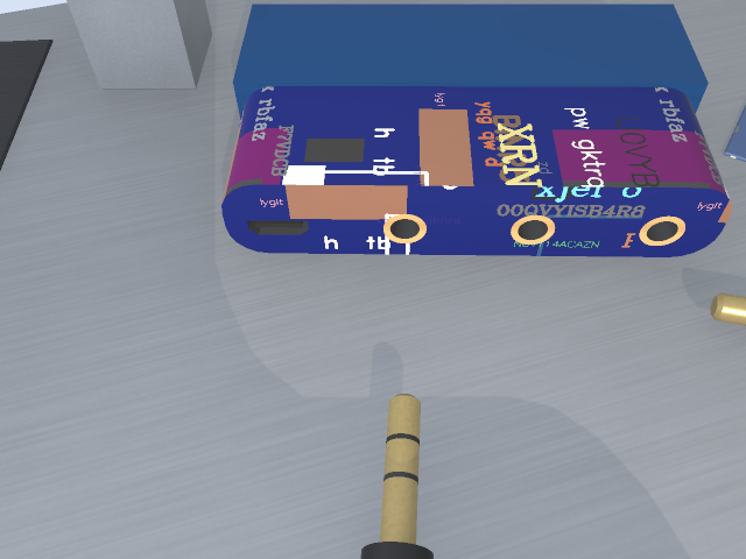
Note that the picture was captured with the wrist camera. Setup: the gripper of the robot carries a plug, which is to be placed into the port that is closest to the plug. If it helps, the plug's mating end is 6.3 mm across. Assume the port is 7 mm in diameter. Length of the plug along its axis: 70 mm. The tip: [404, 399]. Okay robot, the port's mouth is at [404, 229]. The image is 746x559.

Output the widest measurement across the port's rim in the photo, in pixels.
29 px
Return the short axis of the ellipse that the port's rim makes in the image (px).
20 px
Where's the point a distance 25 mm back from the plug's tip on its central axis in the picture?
[398, 524]
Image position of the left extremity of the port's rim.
[390, 229]
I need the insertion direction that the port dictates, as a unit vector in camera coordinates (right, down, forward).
[0.03, -0.78, 0.62]
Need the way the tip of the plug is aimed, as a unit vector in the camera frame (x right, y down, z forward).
[0.07, -0.78, 0.62]
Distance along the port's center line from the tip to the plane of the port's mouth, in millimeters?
45 mm
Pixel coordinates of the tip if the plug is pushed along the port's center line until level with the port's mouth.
[405, 231]
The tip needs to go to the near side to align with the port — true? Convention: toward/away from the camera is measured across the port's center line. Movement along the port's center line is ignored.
yes
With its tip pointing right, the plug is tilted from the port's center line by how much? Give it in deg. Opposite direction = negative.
2
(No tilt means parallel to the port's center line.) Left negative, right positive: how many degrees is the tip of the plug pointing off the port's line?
2°
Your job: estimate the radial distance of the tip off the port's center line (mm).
1 mm
